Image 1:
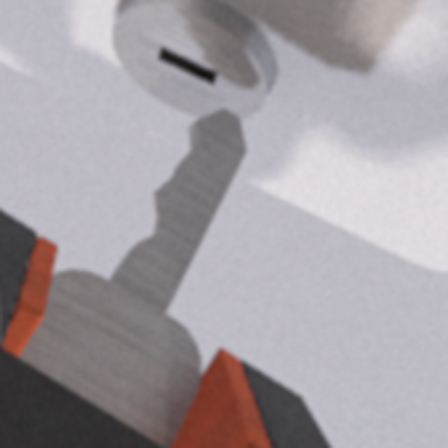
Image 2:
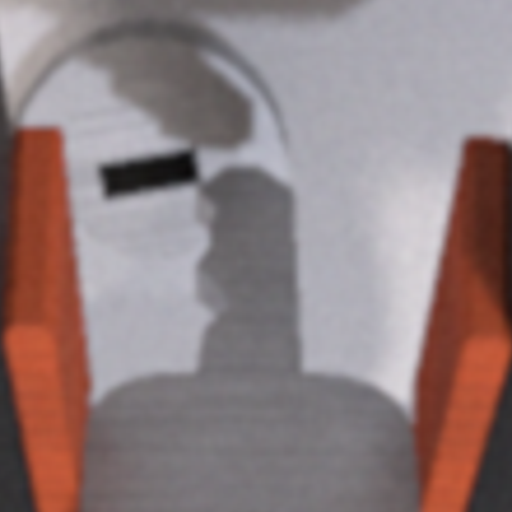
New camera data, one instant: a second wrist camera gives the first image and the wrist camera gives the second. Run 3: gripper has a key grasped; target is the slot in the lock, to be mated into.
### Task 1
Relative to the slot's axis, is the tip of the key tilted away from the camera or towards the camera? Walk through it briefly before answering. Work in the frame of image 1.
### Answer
Tip at (228, 116)
30 mm back along its center line: (102, 360)
If it were straight, that would be at (105, 351)
The difference has a component of 10.0 px away from the camera
At about 3.6 px/mm, that's 10.0 / 3.6 = 2.8 mm
Its back end leans asin(2.8 / 30) = 5° that way, so its tip points towards the camera
Answer: towards
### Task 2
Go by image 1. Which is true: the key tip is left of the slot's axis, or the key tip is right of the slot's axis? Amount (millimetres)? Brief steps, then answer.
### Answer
Tip at (228, 116), slot at (187, 65)
Gap along the axis ≈ 3.7 mm
Pushed straight in, it lands at (241, 90)
Its miss has a component of 59.2 px right
Scale that way ≈ 9.24 px/mm
Offset = 59.2 / 9.24 = 6.4 mm
Answer: right, 6.4 mm
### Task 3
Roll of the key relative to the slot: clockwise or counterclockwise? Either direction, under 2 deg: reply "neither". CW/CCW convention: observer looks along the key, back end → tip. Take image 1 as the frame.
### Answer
clockwise
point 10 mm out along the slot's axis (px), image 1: (149, 135)
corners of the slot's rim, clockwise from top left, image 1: (161, 45), (218, 72), (213, 85), (157, 58)
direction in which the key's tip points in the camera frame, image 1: [0.45, -0.81, 0.38]
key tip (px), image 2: (242, 180)
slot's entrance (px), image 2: (149, 173)
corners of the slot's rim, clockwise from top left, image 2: (95, 164), (195, 146), (203, 183), (104, 200)
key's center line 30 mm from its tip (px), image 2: (248, 468)
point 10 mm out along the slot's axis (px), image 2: (144, 245)
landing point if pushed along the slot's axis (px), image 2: (242, 154)
